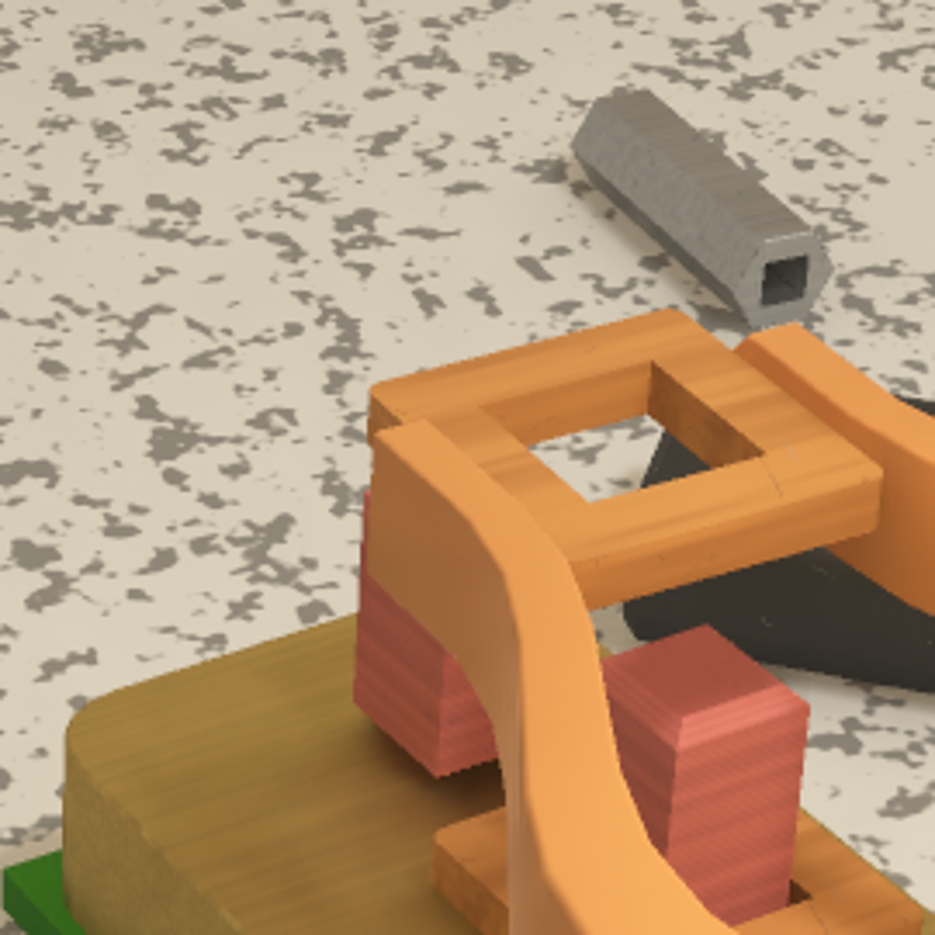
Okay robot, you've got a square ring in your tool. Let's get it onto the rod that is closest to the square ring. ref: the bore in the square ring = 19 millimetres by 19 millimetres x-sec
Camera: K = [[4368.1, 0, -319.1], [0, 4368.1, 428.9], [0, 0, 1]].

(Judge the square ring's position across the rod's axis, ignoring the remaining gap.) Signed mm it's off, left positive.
8.8 mm
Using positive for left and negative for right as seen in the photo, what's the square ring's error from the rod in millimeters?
+8.8 mm
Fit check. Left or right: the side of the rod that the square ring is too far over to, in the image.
Left
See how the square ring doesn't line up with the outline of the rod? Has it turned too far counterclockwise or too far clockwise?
clockwise
